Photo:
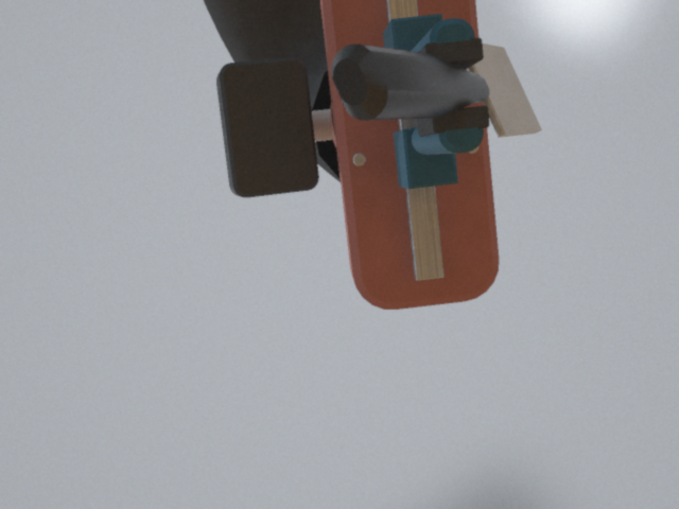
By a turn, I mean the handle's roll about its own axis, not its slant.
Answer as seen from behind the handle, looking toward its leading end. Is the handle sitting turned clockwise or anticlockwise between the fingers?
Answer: Clockwise
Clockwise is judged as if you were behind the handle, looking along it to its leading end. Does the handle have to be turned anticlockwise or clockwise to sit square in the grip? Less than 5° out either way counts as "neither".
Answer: Anticlockwise
